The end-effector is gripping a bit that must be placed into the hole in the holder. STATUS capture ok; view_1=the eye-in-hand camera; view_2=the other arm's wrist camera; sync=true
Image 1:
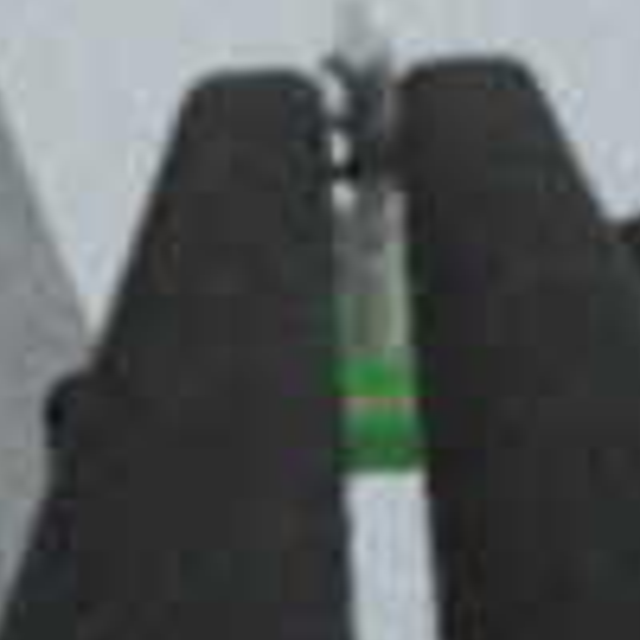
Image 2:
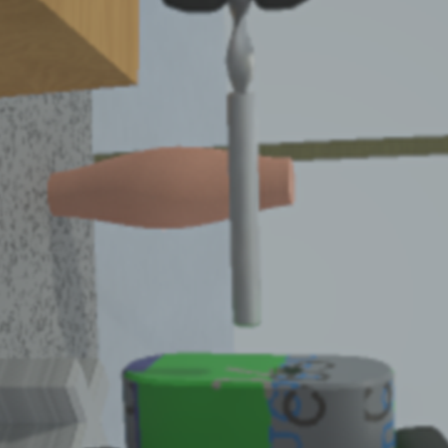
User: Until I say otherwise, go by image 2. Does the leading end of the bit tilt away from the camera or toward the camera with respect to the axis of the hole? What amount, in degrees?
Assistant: 0 degrees
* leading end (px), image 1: (375, 340)
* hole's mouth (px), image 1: (440, 334)
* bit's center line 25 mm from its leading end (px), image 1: (368, 235)
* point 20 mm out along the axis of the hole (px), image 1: (442, 255)
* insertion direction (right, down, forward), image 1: [0.01, 0.44, 0.90]
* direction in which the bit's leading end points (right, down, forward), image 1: [0.01, 0.44, 0.90]
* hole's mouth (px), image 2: (285, 370)
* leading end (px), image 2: (247, 325)
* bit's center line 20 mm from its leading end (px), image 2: (242, 146)
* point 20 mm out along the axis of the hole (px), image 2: (282, 195)
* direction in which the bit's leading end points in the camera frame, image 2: [0.02, 0.98, 0.18]
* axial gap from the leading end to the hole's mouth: 0.55 cm
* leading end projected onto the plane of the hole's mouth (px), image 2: (248, 372)
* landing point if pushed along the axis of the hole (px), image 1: (376, 359)

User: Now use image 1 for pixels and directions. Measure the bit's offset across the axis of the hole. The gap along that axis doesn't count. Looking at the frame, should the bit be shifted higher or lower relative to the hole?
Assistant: Higher
